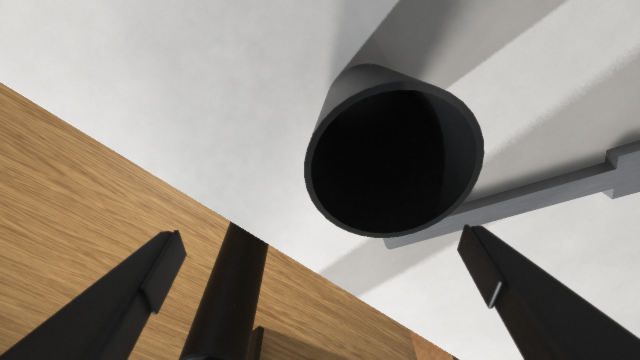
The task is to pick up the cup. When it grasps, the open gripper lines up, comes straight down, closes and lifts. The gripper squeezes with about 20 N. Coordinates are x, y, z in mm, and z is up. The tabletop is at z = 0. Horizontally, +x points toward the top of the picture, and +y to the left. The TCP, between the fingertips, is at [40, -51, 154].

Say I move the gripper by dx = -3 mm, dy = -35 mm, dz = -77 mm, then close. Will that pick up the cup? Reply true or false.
true
